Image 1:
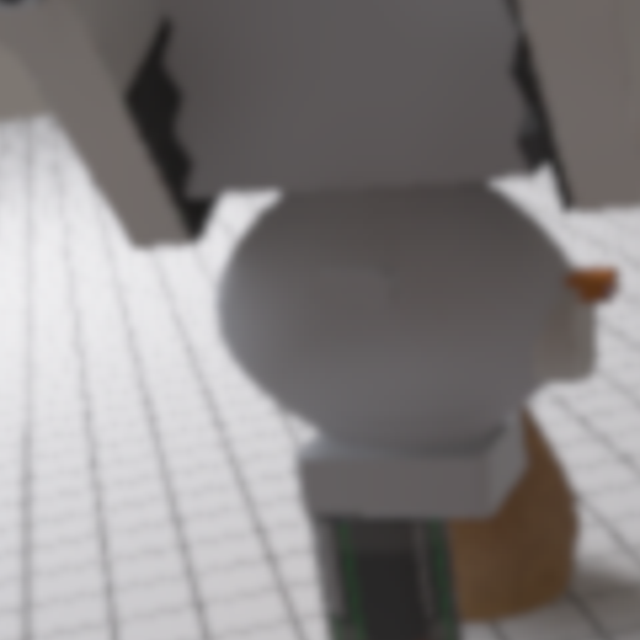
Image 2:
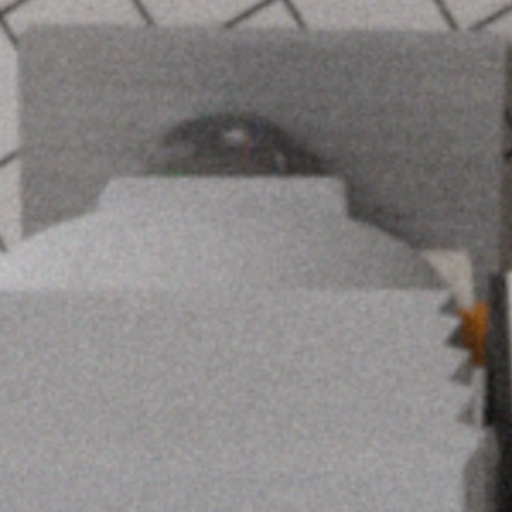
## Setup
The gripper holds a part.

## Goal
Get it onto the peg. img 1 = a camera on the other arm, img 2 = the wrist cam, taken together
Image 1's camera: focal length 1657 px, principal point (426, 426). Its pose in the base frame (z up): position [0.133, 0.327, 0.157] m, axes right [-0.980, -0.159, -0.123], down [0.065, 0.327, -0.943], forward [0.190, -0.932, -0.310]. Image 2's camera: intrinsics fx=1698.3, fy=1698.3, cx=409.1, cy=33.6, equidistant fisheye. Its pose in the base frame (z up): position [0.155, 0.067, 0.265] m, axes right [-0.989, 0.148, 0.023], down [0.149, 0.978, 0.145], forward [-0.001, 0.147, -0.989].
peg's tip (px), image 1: (375, 505)
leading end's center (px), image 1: (415, 490)
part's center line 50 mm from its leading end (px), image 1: (371, 128)
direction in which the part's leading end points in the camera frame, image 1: [0.11, 0.94, 0.31]
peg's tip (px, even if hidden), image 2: (181, 267)
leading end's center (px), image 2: (228, 260)
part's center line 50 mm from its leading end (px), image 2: (189, 416)
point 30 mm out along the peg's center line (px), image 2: (149, 351)
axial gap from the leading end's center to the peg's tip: 1.8 mm
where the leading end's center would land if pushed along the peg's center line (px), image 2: (229, 256)
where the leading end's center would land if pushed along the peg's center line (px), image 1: (417, 502)

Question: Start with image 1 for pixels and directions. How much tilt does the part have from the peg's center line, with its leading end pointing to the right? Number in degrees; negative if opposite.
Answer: -1

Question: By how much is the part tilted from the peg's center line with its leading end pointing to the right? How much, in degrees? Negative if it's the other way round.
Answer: -1

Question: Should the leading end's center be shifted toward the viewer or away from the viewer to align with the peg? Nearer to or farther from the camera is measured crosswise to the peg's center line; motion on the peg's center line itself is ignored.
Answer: away

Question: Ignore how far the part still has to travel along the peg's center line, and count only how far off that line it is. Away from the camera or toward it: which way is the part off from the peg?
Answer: toward

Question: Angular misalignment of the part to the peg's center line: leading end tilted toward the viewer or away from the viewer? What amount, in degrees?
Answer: 0°

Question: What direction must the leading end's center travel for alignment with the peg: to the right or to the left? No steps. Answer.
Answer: left

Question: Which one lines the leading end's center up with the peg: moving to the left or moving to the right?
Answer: left

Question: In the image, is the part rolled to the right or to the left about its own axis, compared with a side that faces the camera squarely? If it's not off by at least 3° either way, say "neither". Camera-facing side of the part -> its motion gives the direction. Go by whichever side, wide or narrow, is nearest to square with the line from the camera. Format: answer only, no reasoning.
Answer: left

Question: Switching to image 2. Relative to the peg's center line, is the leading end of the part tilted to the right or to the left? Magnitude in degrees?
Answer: left, 1°
